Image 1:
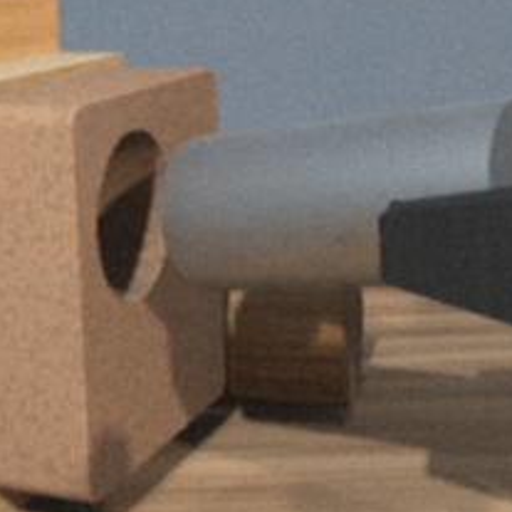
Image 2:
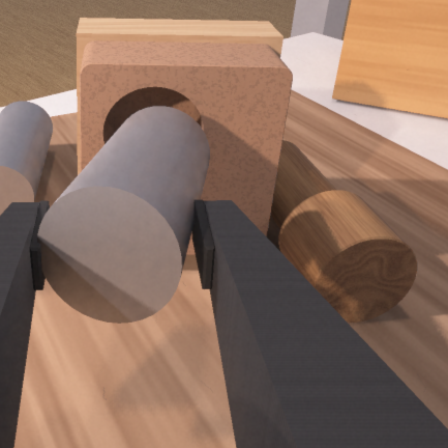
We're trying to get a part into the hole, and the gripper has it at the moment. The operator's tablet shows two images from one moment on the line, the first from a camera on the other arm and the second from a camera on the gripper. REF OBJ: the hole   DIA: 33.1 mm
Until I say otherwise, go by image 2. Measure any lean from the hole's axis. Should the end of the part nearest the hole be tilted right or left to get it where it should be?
left
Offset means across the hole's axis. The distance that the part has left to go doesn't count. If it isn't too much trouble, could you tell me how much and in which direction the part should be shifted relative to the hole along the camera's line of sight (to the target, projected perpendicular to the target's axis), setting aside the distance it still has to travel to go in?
0.6 mm away from the camera
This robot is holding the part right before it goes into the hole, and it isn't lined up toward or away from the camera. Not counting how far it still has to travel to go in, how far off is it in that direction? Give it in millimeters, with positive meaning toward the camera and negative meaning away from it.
+0.6 mm
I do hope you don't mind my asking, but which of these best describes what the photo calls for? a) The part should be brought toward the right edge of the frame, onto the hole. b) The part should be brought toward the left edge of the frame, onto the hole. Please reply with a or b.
b
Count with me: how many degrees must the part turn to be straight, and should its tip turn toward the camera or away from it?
12 degrees, toward the camera.
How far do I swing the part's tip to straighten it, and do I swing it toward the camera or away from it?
12°, toward the camera
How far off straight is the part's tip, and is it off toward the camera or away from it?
12°, away from the camera
